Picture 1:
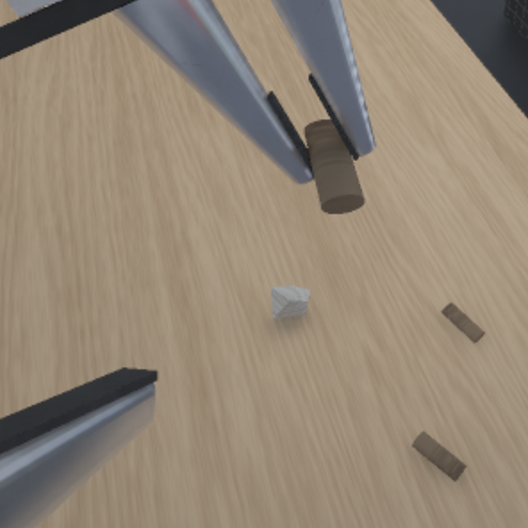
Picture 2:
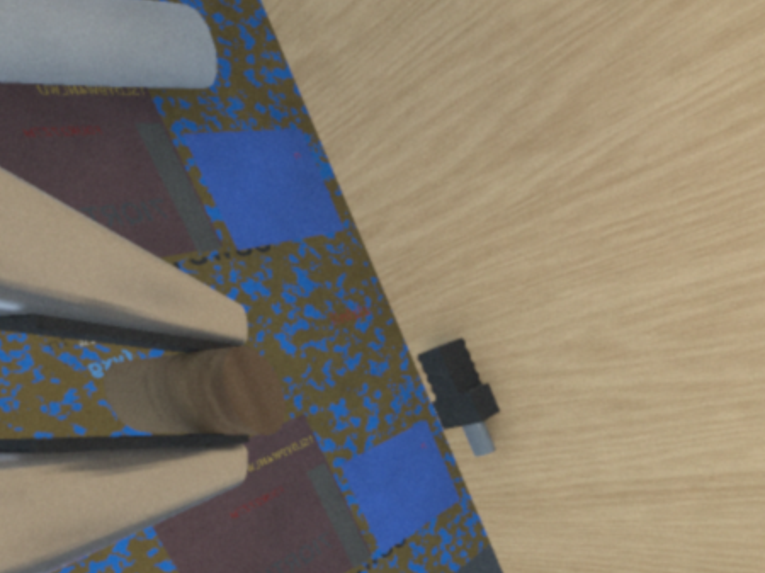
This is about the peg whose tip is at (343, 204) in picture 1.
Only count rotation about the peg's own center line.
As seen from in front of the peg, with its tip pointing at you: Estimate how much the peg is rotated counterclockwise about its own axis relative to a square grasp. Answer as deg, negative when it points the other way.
-23
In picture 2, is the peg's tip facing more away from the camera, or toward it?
Away
